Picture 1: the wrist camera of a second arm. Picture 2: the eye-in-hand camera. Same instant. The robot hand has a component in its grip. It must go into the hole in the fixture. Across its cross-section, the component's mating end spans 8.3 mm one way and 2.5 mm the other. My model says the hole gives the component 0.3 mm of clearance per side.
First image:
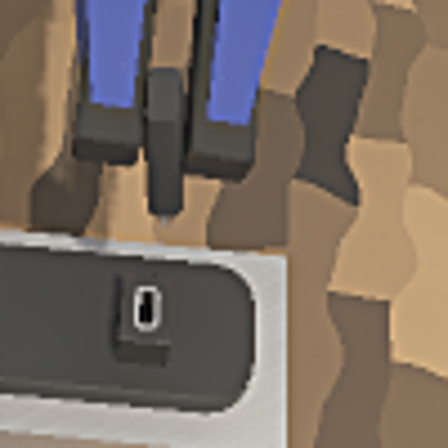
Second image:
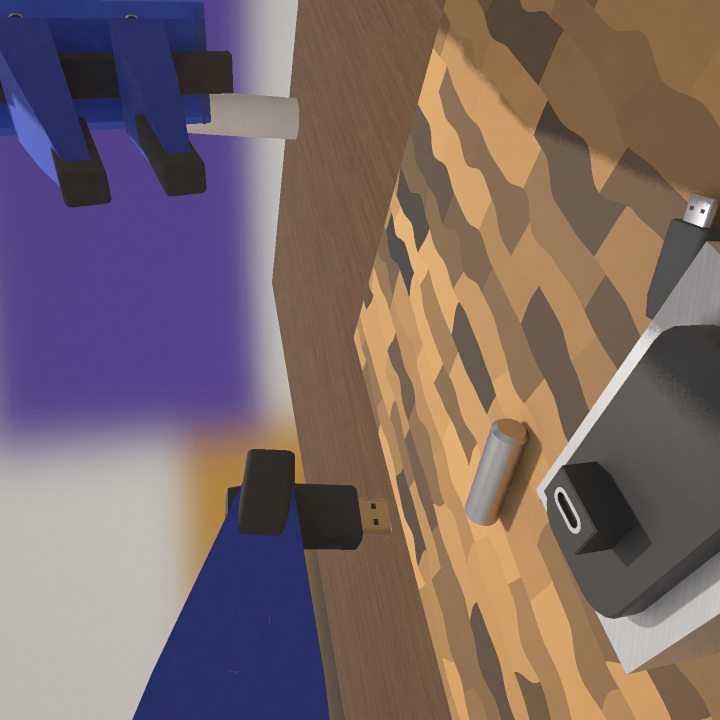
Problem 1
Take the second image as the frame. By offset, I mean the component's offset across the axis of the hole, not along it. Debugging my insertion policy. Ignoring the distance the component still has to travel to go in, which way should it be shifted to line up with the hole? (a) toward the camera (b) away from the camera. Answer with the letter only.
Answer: a
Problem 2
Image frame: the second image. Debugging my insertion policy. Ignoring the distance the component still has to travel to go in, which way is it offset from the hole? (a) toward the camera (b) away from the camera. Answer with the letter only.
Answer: b
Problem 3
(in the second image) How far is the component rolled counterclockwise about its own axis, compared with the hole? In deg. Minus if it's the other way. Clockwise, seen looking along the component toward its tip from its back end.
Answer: 0
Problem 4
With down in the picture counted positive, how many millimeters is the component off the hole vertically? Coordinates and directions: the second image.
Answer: -3.6 mm
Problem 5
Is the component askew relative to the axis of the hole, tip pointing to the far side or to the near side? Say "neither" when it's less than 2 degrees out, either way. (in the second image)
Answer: far side
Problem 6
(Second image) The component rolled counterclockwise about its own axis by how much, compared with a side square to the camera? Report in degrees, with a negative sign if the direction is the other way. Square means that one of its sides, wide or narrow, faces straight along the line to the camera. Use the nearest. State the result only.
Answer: +30
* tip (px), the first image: [167, 207]
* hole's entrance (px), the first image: [147, 307]
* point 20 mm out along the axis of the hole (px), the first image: [155, 254]
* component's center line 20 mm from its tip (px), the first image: [165, 143]
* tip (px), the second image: [387, 517]
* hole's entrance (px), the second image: [567, 509]
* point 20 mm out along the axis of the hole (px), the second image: [487, 521]
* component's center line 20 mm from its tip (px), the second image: [294, 515]
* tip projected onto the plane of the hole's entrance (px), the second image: [558, 494]
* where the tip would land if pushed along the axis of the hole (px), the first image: [147, 325]
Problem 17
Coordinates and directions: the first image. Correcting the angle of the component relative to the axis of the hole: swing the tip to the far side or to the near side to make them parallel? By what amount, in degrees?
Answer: 6 degrees to the near side
